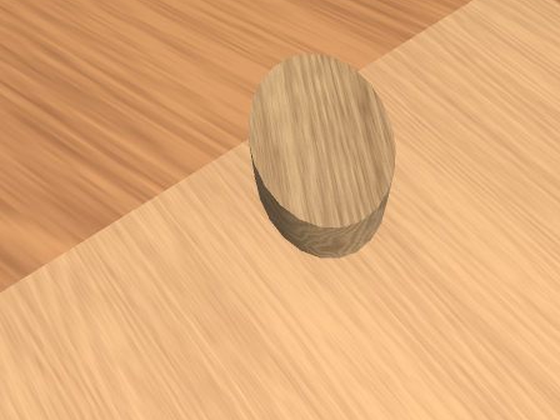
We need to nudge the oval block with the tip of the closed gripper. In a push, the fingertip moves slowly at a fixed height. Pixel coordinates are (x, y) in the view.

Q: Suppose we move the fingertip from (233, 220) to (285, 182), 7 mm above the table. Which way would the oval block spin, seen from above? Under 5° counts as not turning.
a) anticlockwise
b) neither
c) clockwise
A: b
